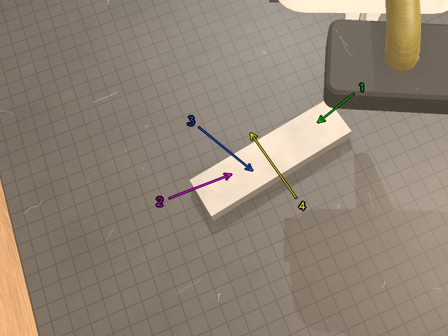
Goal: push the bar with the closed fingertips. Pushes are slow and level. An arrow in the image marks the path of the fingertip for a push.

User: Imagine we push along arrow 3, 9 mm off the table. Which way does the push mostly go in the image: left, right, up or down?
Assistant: right

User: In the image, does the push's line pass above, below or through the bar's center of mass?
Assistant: Below it

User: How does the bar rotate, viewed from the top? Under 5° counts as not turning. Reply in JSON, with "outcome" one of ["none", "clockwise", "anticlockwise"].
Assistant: {"outcome": "anticlockwise"}
